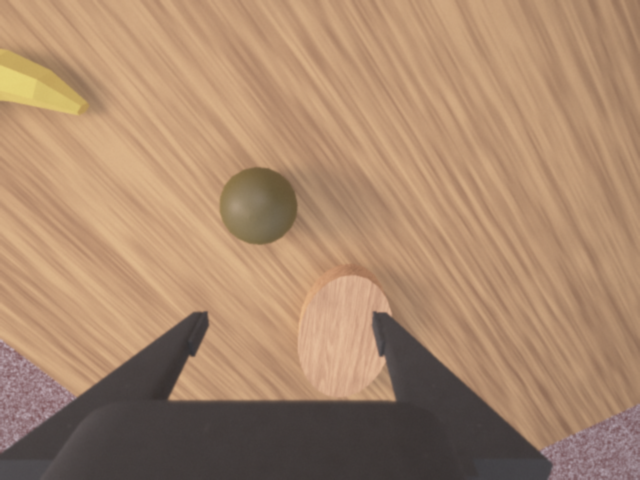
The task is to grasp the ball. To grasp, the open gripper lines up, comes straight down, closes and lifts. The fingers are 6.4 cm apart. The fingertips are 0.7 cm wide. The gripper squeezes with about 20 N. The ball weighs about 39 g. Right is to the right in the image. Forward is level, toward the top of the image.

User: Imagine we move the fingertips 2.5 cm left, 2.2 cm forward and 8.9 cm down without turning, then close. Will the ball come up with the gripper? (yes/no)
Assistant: no

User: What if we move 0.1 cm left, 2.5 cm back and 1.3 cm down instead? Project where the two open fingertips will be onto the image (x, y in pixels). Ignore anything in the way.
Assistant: (222, 348) and (363, 348)

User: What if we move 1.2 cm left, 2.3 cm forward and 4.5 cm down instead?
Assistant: (203, 224) and (336, 225)

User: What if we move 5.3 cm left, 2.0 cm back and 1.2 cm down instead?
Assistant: (99, 341) and (245, 341)

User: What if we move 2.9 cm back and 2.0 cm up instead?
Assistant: (203, 414) and (375, 414)
